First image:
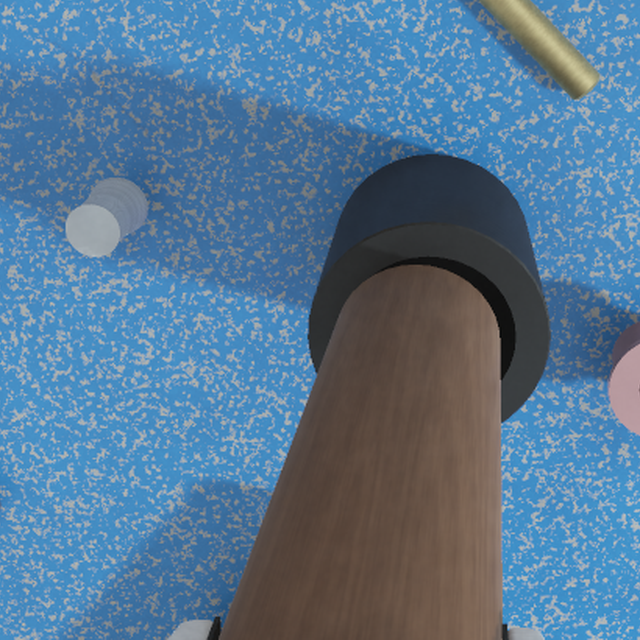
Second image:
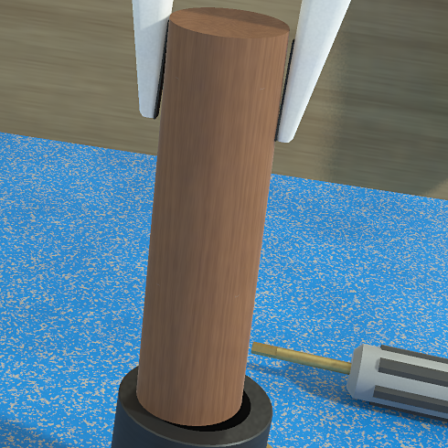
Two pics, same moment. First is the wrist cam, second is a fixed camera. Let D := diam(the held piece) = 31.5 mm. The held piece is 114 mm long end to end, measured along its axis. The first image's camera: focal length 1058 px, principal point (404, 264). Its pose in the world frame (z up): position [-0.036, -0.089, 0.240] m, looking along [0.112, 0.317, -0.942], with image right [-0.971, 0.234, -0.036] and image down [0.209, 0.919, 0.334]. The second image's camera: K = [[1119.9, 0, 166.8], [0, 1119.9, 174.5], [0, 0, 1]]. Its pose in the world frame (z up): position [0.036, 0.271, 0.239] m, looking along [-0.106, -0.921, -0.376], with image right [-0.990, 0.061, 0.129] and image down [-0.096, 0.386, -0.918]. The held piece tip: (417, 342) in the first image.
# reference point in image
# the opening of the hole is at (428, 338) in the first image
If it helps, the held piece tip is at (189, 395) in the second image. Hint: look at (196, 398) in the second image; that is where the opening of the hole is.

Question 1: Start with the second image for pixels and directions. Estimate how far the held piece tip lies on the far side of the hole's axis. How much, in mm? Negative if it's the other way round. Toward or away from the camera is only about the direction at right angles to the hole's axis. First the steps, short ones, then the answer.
The second image: tip at (189, 395), hole at (196, 398)
The first image: tip at (417, 342), hole at (428, 338)
Let g be the gap along the axis, d the offset away from the second image's camera, and s the offset to the right in the second image
s ≈ -2.2 mm
In the second image it looks 0.5 mm out along the axis: 0.84 g + 0.54 d = 0.5
In the first image it looks 0.8 mm out along the axis: 0.4 g - 0.91 d - 0.08 s = 0.8
Solving: g = 0.8 mm, d = -0.3 mm
Answer: -0.3

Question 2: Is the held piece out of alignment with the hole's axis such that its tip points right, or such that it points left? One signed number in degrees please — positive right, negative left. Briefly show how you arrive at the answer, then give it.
Tip at (189, 395)
50 mm back along its center line: (205, 243)
If it were straight, that would be at (213, 245)
The difference has a component of 8.0 px left
At about 3.55 px/mm, that's 8.0 / 3.55 = 2.3 mm
Its rear end leans asin(2.3 / 50) = 3° that way, so its tip points right
Answer: 3
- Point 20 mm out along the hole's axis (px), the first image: (427, 384)
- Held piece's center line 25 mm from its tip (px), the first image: (406, 401)
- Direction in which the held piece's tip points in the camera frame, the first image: [0.08, -0.33, 0.94]
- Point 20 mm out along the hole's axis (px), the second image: (205, 340)
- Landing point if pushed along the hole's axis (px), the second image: (188, 397)
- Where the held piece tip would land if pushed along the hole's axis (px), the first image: (417, 340)

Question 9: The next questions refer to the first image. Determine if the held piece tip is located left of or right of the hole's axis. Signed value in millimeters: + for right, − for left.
-2.1

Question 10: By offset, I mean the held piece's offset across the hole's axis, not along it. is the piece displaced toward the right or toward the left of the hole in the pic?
toward the left

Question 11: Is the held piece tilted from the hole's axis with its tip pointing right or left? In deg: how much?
Right, 3 degrees
